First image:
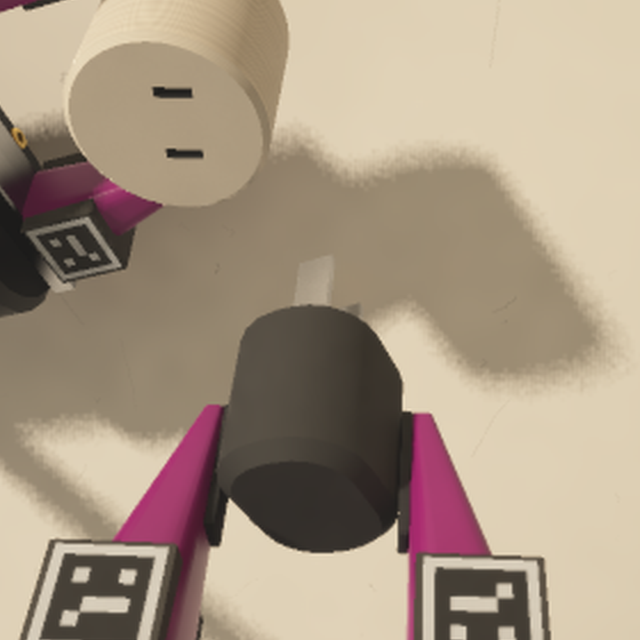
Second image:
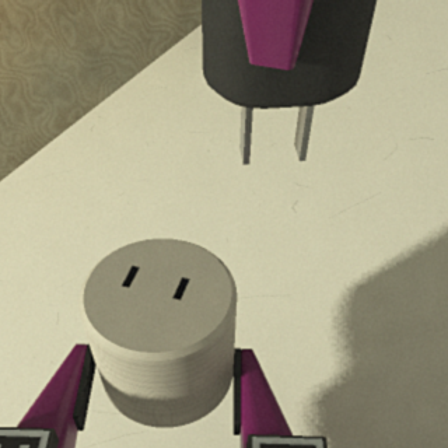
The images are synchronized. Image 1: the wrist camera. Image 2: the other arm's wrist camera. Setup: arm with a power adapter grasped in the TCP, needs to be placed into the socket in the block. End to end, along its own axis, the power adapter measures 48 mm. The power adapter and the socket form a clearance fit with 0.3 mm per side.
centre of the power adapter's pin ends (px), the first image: (332, 284)
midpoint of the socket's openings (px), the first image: (178, 124)
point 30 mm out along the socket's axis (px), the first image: (144, 236)
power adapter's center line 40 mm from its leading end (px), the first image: (312, 466)
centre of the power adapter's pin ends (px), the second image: (272, 155)
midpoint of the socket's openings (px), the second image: (155, 282)
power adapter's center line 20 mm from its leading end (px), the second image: (280, 69)
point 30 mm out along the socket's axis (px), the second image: (142, 178)
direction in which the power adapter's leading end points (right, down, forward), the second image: [0.00, 0.56, 0.83]
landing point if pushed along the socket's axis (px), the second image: (265, 219)
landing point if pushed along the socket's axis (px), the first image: (339, 215)

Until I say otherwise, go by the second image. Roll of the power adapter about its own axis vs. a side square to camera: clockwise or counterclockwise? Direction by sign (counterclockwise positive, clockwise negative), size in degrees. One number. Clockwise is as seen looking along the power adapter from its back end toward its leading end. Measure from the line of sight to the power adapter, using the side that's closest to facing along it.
13

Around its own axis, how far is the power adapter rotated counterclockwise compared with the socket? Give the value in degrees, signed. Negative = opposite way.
23

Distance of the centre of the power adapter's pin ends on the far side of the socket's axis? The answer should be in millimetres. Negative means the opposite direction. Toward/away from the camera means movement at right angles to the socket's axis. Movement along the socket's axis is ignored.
21

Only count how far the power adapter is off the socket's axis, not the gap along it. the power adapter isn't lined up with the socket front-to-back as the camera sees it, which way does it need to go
forward, toward the camera

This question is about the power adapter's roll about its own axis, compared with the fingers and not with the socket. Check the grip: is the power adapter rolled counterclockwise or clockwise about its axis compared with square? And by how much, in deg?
counterclockwise, 23 degrees

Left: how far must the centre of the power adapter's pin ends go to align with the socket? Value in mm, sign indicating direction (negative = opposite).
27

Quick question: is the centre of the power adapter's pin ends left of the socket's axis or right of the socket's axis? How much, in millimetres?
right, 27 mm

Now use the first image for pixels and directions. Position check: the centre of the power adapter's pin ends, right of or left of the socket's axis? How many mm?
right, 32 mm

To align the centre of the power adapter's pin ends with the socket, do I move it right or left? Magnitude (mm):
left, 32 mm
